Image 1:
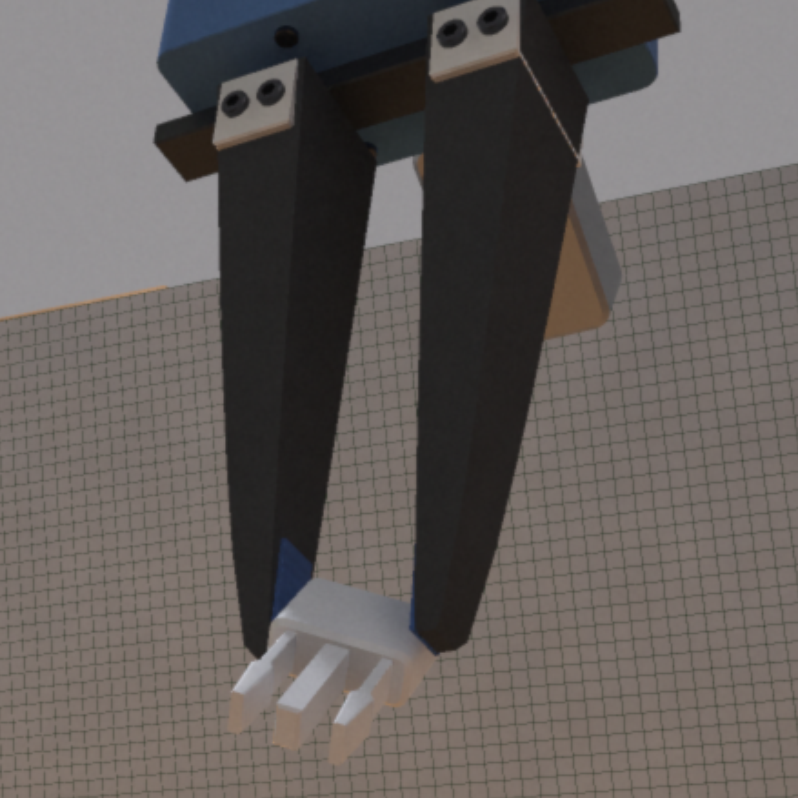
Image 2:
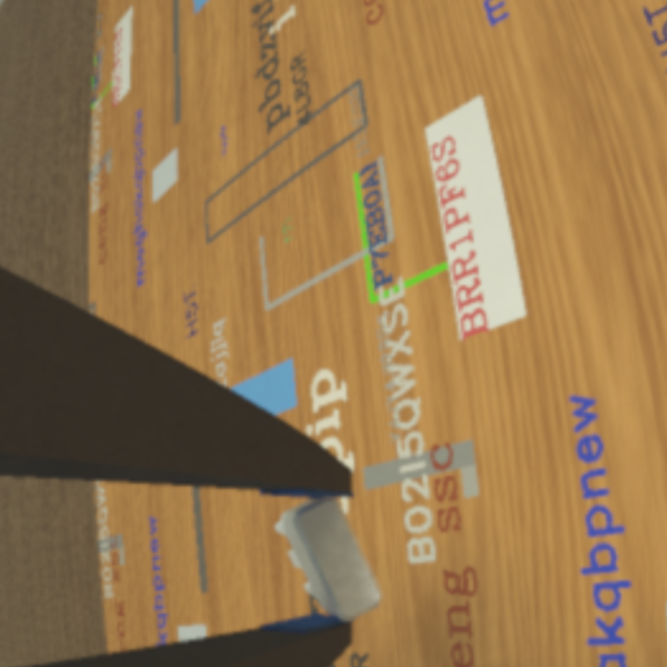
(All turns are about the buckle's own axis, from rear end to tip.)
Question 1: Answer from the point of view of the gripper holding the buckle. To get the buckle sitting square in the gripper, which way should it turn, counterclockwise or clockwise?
clockwise
